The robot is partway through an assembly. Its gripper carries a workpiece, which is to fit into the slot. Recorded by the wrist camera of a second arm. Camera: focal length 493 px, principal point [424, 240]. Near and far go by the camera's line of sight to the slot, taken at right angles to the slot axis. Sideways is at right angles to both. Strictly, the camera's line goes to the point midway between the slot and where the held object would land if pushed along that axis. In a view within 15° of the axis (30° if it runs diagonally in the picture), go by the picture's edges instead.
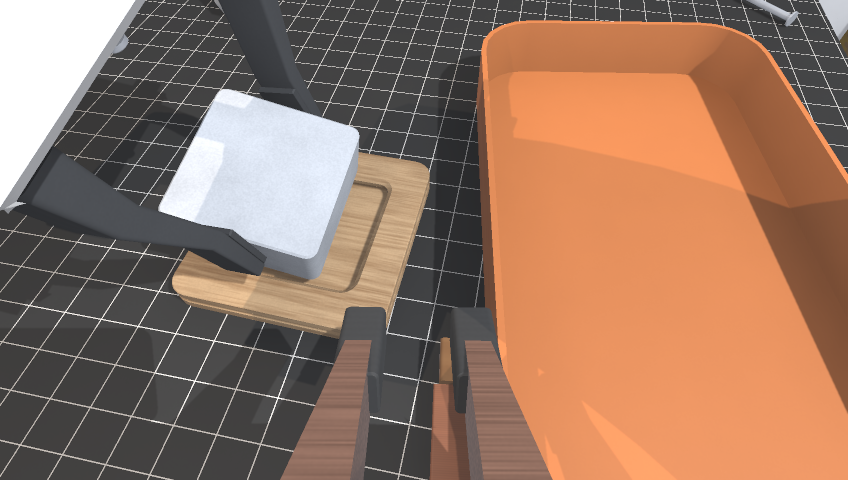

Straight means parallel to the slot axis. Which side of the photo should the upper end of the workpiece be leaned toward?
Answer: The left.

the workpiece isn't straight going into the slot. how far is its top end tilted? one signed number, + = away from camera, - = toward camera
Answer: -18°

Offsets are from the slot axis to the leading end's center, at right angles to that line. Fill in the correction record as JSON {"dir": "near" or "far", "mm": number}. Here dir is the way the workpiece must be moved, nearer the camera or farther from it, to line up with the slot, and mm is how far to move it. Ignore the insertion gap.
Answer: {"dir": "near", "mm": 4.8}

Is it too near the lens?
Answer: No

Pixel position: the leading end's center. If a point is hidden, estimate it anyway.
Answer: [274, 200]

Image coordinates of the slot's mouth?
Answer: [307, 220]

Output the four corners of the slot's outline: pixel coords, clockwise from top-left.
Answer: [272, 163], [390, 183], [350, 290], [215, 262]

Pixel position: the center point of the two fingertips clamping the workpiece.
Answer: [277, 189]

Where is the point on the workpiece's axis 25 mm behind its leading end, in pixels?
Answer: [265, 172]

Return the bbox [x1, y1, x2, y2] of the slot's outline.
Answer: [215, 163, 390, 290]

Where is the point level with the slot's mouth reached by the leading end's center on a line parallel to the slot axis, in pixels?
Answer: [282, 220]

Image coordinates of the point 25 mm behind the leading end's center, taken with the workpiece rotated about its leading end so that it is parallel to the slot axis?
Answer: [258, 157]
